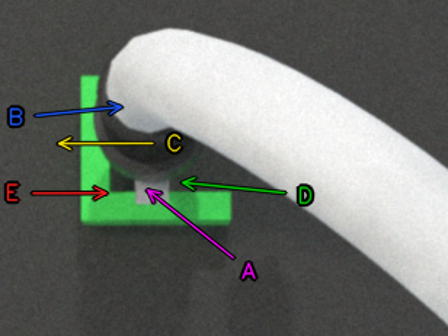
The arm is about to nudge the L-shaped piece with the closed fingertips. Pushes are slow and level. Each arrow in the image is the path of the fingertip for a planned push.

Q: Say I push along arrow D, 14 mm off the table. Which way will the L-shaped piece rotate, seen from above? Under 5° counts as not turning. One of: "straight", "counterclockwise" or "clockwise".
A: straight
